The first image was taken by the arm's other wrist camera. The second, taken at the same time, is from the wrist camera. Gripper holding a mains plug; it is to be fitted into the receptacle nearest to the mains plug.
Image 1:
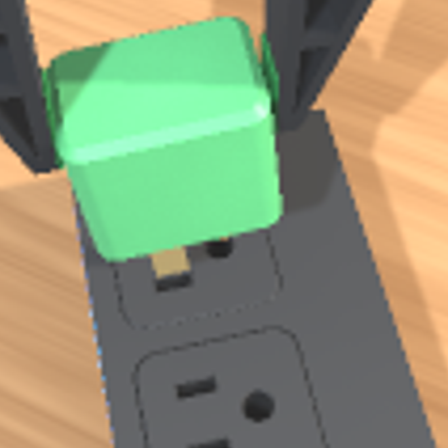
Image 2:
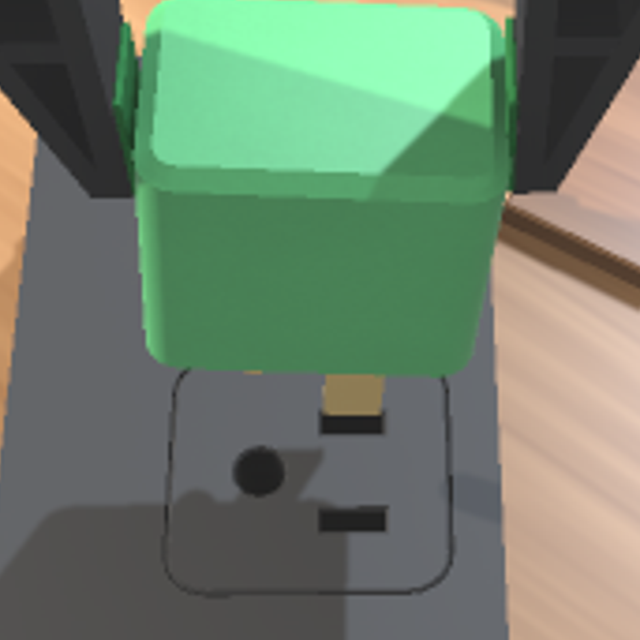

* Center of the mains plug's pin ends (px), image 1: (192, 237)
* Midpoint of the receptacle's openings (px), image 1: (191, 250)
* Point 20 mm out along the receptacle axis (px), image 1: (185, 201)
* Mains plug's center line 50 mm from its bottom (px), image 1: (155, 85)
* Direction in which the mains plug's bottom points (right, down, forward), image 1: [0.10, 0.56, 0.83]
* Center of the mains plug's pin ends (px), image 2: (306, 359)
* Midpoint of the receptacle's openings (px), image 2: (309, 470)
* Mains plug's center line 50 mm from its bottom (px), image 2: (324, 94)
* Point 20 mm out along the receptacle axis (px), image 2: (305, 389)
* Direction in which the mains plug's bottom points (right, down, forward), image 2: [-0.08, 0.57, 0.82]
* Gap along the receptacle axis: 16.1 mm
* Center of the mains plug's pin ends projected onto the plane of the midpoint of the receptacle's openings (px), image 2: (310, 425)
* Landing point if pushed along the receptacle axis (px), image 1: (197, 275)
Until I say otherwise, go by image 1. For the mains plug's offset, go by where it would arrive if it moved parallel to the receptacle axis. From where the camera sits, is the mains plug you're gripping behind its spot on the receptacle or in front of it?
In front
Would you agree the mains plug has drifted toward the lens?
Yes
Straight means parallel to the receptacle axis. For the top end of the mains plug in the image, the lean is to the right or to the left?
left
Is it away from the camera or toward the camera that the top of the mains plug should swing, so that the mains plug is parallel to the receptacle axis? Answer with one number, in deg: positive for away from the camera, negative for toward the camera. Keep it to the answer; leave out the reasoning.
0
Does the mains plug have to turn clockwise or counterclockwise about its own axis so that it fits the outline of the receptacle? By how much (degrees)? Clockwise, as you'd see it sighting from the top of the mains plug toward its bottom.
Counterclockwise, 1°
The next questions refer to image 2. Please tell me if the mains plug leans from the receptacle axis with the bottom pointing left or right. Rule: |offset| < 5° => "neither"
neither
